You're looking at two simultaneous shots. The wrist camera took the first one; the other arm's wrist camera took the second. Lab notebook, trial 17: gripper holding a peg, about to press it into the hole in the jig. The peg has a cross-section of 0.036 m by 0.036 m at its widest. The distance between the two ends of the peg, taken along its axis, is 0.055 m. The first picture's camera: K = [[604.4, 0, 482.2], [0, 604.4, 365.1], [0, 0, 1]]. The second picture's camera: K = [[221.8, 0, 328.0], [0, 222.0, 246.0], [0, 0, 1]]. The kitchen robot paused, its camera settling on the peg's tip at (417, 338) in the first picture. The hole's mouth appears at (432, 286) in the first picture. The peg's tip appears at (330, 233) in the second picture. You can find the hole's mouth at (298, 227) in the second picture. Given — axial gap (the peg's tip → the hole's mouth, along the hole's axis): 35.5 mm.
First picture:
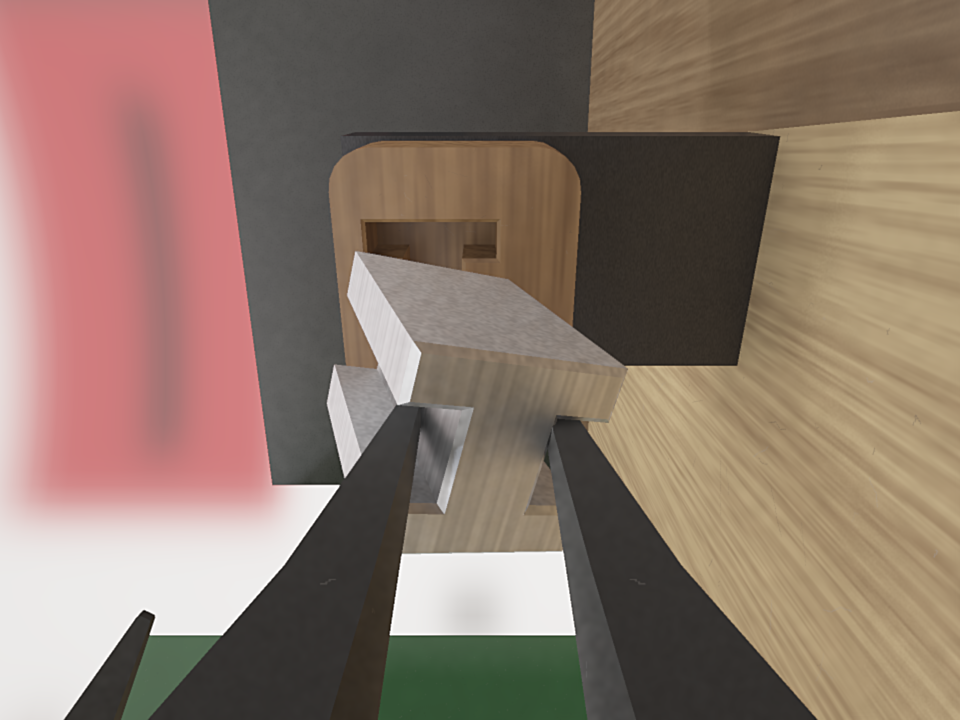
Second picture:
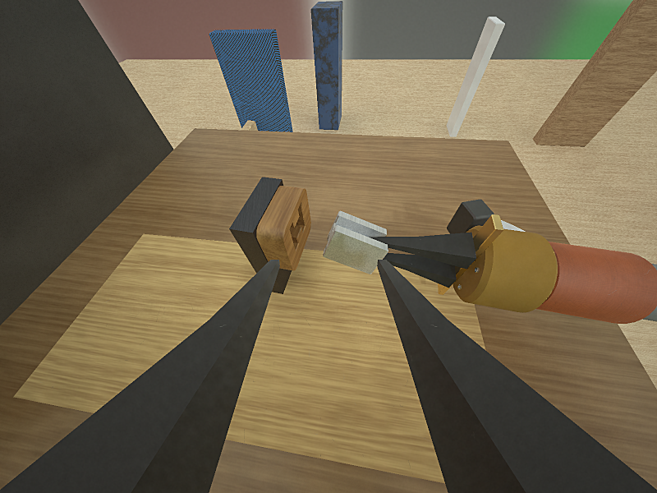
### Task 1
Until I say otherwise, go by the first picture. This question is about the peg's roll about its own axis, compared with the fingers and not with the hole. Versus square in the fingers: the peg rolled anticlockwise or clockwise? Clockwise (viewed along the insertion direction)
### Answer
Clockwise
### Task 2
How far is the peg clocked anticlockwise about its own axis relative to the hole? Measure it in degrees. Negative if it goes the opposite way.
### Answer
-15
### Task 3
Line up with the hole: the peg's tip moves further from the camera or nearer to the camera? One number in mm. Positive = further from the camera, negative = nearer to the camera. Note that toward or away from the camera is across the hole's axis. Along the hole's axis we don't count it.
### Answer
-2
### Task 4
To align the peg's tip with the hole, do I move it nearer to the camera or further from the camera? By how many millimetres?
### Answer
2 mm nearer
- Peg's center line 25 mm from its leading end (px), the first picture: (446, 383)
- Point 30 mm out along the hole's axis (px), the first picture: (423, 322)
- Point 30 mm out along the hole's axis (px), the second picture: (326, 231)
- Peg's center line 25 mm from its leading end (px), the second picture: (353, 241)
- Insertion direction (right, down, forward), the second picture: [-0.97, -0.16, 0.16]
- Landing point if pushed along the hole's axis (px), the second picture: (297, 228)
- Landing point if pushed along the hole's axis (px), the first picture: (429, 293)
